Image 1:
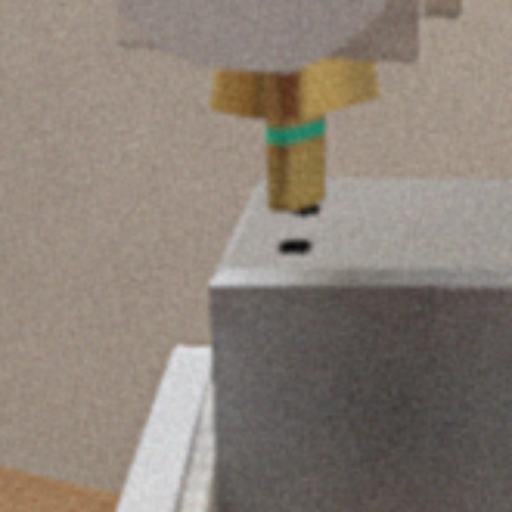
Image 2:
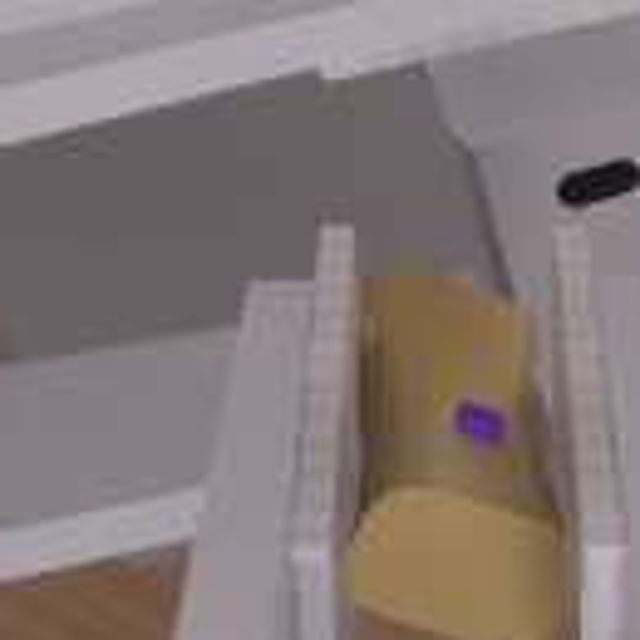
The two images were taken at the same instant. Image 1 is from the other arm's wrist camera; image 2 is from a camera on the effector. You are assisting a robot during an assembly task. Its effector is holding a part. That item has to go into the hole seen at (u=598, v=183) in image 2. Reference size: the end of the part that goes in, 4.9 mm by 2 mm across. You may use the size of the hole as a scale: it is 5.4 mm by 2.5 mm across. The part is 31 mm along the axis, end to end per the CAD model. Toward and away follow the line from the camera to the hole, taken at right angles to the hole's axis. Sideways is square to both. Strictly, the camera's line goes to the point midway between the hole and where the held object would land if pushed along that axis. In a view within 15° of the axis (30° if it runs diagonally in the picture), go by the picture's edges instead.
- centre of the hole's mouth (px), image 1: [295, 246]
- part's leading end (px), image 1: [296, 204]
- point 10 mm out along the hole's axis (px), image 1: [294, 112]
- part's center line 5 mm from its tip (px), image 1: [296, 130]
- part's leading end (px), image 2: [431, 287]
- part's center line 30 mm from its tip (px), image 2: [463, 559]
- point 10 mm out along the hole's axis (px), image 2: [632, 249]
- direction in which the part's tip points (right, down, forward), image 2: [-0.09, -0.37, 0.93]
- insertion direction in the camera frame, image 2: [-0.18, -0.34, 0.92]
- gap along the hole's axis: 5.5 mm
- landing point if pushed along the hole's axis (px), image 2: [419, 250]
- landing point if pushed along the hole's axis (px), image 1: [297, 285]

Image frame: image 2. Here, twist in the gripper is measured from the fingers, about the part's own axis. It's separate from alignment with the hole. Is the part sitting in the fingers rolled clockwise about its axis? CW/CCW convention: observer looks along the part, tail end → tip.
yes

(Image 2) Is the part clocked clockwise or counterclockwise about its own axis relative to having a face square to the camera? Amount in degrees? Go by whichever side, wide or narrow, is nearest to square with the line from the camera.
clockwise, 29°

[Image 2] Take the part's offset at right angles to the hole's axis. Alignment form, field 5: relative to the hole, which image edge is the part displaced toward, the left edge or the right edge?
Left edge

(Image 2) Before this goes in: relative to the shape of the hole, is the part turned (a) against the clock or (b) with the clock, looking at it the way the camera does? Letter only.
b

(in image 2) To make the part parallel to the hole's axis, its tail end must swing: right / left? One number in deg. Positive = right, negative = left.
5

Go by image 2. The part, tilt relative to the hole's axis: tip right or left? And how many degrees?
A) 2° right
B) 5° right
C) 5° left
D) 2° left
B
